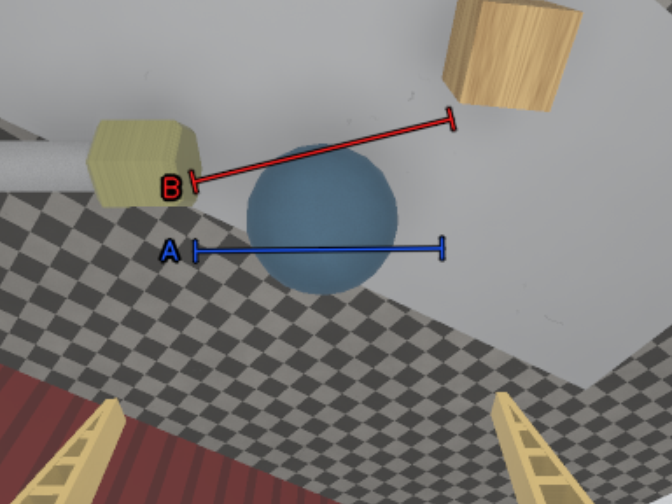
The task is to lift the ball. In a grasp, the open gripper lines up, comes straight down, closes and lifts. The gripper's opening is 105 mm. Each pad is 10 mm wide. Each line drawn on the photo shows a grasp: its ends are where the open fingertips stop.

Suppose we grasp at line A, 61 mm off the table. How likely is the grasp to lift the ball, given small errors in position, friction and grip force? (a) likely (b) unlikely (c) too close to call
b
